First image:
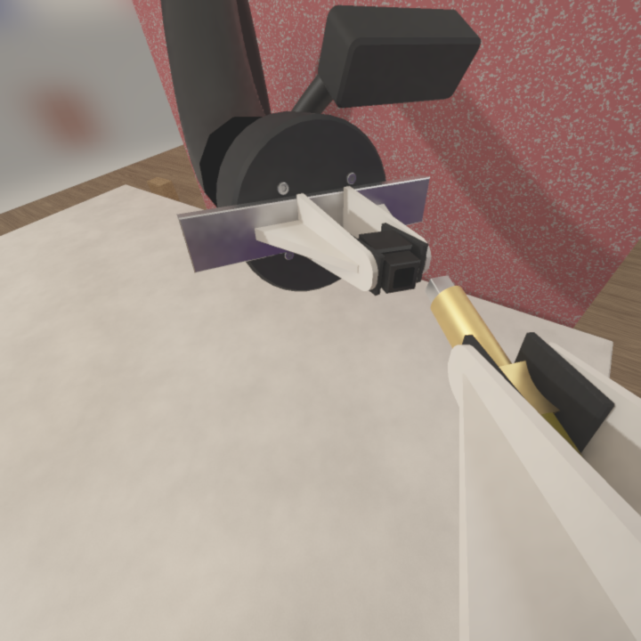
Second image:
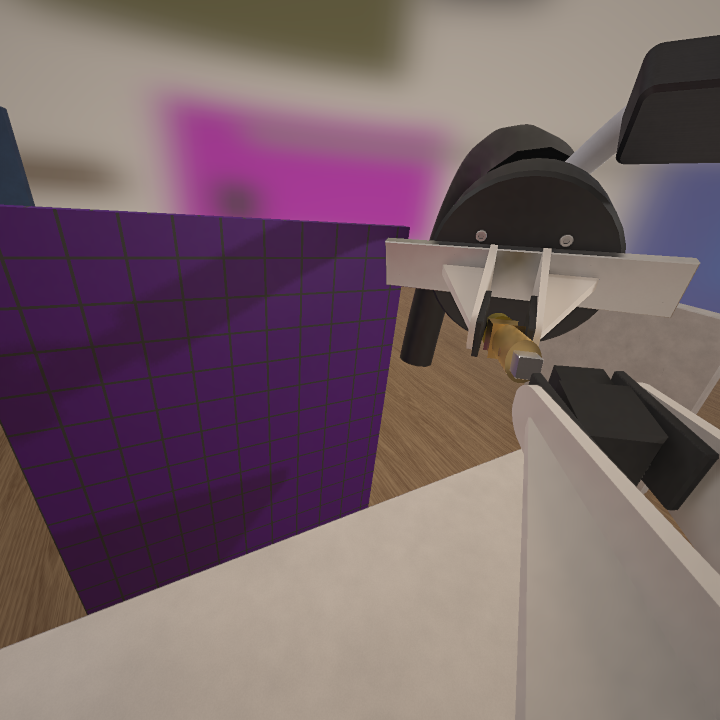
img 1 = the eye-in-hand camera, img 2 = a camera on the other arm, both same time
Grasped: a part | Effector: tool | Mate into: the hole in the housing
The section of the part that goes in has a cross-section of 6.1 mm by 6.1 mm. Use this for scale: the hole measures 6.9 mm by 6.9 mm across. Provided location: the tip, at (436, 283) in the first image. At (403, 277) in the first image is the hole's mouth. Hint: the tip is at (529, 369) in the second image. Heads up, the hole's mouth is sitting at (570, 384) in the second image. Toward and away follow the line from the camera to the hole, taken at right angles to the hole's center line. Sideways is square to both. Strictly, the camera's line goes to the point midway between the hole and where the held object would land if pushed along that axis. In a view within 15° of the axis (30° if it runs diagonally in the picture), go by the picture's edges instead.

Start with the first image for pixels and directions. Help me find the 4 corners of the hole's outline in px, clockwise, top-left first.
(395, 269), (415, 266), (411, 285), (392, 289)
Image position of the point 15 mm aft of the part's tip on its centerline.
(459, 321)
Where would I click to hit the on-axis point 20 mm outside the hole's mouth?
(438, 312)
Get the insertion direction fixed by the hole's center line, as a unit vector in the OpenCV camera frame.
[-0.26, -0.57, 0.77]
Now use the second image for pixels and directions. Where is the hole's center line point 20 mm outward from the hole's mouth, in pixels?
(549, 342)
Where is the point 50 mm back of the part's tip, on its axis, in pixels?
(498, 333)
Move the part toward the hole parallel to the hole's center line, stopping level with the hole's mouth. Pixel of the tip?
(534, 381)
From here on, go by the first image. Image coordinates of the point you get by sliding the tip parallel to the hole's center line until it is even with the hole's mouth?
(426, 275)
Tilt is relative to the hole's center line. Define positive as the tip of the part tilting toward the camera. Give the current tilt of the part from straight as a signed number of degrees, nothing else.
11.0
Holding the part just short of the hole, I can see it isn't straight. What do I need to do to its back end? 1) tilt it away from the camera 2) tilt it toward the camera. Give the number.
2
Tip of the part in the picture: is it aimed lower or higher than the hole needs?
higher
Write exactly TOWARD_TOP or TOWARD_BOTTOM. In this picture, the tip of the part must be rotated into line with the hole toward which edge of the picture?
TOWARD_BOTTOM
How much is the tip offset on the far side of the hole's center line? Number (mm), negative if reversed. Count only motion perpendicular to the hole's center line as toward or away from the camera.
6.1
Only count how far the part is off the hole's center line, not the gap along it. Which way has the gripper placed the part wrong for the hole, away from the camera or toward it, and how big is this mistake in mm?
Away from the camera, 6.1 mm.
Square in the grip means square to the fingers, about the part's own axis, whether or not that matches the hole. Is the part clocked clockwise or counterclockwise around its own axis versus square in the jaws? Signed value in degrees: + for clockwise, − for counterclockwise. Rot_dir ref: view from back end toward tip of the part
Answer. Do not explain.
1.0
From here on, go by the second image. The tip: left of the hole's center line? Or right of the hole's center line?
Left
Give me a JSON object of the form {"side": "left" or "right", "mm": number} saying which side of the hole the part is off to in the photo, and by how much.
{"side": "left", "mm": 7.1}
